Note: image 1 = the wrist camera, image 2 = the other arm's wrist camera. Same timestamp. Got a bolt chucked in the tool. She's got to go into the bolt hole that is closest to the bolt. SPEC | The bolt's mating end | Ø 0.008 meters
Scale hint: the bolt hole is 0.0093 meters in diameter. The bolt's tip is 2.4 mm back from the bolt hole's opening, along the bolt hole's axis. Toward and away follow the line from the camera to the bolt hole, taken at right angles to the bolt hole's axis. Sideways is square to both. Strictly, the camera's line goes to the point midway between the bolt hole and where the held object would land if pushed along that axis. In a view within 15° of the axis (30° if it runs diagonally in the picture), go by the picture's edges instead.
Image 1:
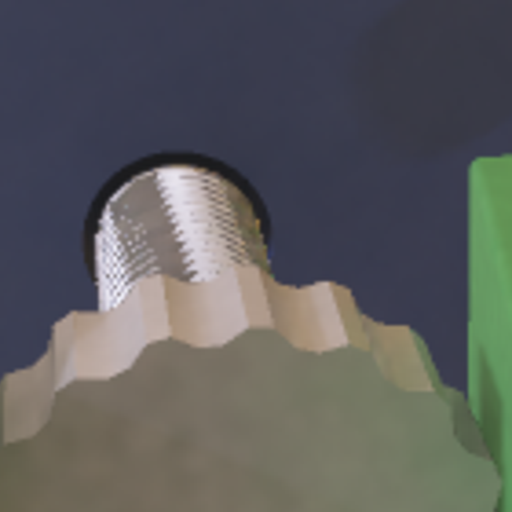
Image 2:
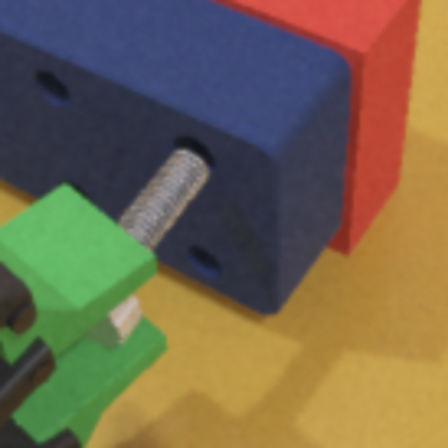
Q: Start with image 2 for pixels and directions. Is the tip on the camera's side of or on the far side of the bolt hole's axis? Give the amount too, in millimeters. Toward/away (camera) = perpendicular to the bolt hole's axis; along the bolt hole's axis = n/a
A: 0 mm
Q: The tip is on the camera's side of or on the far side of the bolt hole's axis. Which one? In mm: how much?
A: 0 mm
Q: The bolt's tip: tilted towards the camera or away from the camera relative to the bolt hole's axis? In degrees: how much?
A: towards, 2°
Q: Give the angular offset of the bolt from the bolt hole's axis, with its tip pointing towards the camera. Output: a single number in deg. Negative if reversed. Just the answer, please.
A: 2
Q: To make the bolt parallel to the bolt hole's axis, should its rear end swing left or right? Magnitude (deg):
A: left, 2°
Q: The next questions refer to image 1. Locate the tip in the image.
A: [177, 241]
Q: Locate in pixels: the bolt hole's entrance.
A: [177, 242]
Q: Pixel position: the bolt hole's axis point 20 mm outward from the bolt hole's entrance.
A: [181, 407]
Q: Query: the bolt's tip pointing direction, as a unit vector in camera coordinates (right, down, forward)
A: [-0.08, -0.38, 0.92]
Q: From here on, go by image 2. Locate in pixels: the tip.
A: [191, 164]
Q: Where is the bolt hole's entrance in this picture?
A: [194, 154]
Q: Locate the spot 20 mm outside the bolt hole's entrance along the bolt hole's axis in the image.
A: [131, 227]
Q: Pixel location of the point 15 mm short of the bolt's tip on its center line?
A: [145, 222]
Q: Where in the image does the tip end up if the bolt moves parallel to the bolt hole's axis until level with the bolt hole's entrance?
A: [198, 156]
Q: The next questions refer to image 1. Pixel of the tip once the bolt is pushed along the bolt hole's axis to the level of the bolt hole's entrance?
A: [177, 224]
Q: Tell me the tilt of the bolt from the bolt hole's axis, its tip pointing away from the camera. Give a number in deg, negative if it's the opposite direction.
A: 1
